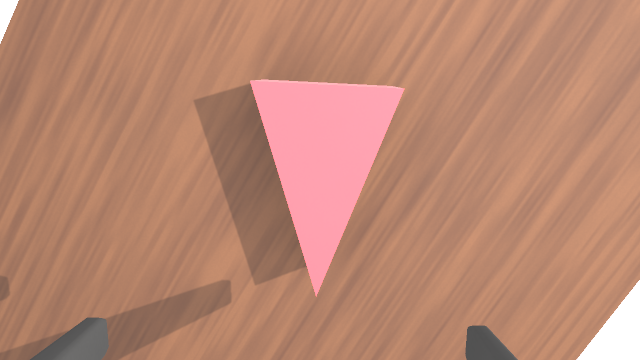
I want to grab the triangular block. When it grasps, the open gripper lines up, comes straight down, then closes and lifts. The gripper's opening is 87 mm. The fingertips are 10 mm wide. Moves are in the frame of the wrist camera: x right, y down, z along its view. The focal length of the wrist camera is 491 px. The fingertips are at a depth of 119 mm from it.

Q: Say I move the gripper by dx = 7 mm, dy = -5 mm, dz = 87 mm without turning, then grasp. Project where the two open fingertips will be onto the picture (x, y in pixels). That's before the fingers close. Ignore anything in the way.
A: (214, 257) and (421, 261)

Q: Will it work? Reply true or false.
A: true

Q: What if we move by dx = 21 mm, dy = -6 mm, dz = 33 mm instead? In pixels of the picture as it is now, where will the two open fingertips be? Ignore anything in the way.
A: (219, 280) and (501, 285)

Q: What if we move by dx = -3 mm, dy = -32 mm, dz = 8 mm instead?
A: (110, 201) and (446, 206)
